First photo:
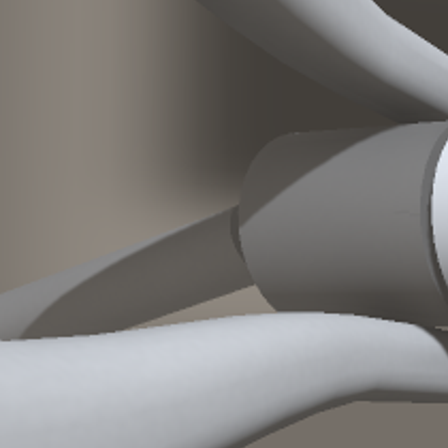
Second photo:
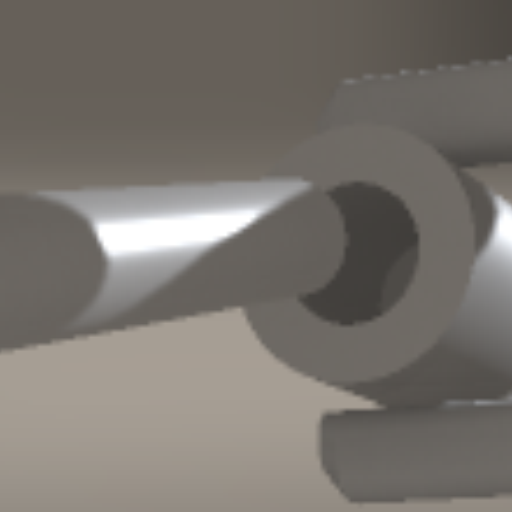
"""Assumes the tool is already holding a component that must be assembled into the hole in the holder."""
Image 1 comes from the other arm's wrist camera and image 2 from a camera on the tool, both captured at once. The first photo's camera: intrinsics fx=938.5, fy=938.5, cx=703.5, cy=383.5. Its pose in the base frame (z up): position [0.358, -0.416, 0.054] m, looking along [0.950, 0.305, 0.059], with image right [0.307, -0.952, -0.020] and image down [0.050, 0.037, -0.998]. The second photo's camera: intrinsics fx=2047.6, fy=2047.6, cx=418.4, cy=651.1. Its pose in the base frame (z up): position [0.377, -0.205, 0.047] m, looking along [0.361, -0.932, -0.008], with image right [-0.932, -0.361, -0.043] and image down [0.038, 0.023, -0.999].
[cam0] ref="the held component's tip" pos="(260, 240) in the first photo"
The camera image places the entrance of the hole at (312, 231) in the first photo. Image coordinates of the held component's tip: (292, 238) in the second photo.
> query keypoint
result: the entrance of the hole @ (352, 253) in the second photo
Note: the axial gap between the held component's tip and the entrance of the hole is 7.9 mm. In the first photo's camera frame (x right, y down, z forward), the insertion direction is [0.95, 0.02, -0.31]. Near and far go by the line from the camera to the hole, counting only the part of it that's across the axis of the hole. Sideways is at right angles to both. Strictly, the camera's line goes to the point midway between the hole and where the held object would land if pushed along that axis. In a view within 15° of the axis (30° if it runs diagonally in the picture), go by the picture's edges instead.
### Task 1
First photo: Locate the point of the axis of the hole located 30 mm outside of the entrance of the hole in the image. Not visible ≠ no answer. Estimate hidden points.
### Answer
(94, 240)
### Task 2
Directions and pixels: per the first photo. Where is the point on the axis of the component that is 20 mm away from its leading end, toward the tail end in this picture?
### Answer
(119, 291)
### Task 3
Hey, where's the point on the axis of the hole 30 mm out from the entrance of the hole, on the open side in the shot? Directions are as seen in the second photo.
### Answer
(162, 150)
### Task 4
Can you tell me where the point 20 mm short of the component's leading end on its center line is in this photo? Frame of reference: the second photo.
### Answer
(168, 252)
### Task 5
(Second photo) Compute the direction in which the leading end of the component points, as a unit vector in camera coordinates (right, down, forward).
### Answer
[0.33, -0.23, 0.91]
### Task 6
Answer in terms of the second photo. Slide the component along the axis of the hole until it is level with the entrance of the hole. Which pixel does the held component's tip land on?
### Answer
(336, 261)
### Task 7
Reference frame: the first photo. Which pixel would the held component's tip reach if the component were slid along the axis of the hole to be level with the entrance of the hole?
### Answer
(321, 238)
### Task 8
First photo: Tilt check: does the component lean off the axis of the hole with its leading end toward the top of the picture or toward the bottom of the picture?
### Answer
Up
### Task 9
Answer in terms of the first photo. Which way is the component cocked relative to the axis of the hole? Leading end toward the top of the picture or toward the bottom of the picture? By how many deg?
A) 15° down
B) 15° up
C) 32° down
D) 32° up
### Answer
B
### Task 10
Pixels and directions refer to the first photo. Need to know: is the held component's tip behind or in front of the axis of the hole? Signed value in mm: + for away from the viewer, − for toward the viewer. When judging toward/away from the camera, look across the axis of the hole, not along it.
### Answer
1.2
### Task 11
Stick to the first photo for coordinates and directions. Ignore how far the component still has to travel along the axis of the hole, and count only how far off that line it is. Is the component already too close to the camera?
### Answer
No
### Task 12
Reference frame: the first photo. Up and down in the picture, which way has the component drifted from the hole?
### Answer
Down
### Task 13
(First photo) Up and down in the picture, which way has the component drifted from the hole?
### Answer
Down
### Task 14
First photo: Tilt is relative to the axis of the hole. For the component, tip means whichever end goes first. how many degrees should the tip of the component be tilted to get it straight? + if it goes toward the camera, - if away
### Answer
+4°
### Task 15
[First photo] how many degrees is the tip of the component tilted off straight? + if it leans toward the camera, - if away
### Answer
-4°
